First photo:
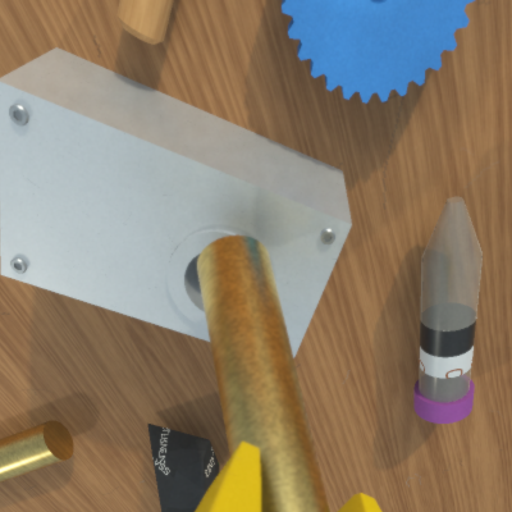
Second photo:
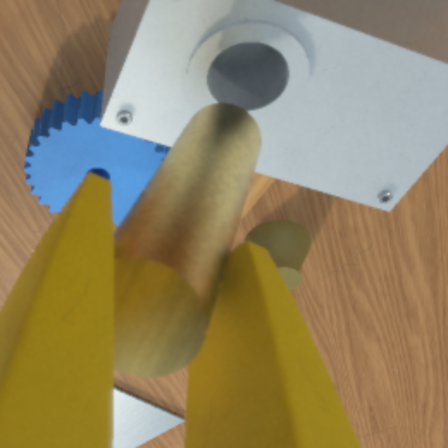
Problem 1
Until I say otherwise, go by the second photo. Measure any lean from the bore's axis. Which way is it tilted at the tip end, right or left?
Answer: right
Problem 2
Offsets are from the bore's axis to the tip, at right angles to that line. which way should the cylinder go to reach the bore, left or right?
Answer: right
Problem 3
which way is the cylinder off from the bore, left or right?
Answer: left
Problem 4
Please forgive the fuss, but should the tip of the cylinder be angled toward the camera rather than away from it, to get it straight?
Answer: Yes
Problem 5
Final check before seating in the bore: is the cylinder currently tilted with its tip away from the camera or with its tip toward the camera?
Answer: It is tilted with its tip 24° away from the camera.
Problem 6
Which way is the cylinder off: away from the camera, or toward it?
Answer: away
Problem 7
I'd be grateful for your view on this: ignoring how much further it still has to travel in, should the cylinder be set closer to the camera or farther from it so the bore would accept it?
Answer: closer
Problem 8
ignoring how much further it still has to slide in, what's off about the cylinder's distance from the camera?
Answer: it's too far
